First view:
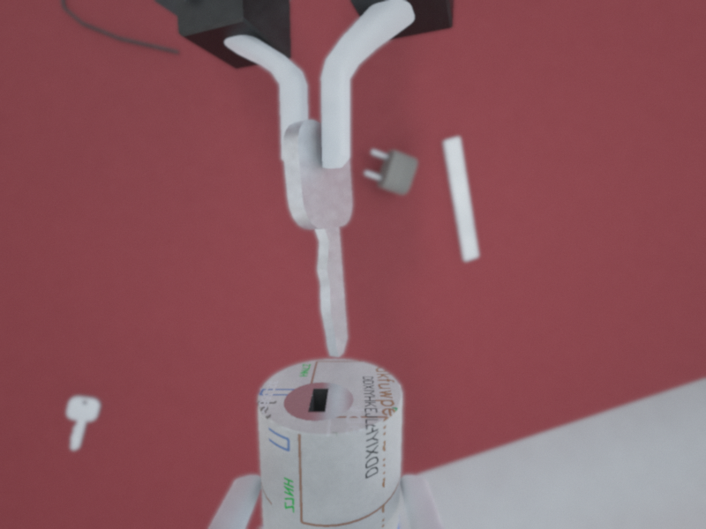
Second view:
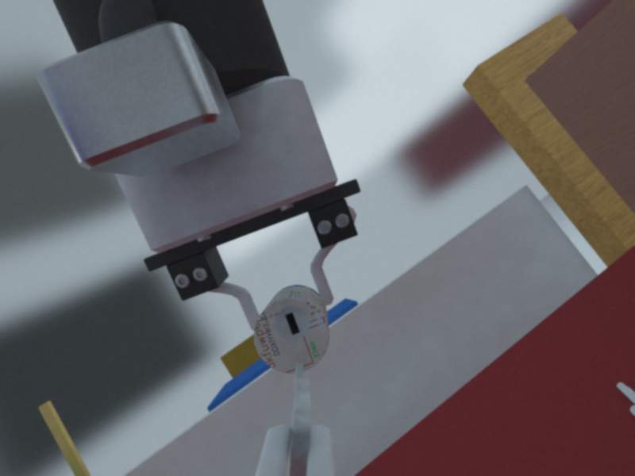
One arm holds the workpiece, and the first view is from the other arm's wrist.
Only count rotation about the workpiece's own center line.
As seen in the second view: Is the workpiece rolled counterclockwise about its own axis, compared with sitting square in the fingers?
no
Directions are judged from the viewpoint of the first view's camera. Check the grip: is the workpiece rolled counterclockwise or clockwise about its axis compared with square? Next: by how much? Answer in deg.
clockwise, 5.2°
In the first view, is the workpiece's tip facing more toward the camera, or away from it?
away
